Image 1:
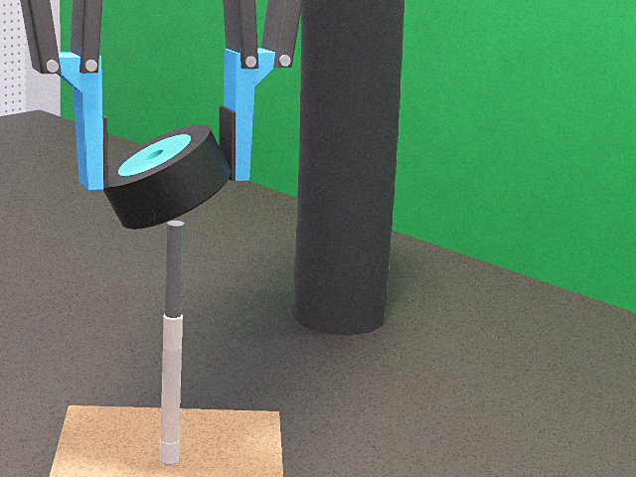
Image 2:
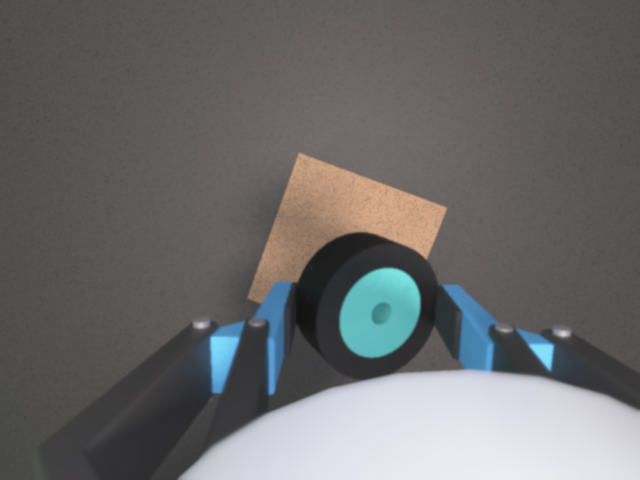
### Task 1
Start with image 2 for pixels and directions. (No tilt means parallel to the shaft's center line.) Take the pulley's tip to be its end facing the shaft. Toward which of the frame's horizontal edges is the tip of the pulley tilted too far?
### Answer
Toward the top edge
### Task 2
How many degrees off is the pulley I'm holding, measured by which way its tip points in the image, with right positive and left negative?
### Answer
-27°
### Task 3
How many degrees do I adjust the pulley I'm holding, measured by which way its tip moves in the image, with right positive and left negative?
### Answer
27°
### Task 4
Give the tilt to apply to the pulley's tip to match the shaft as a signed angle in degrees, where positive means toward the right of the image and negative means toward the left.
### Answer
+27°
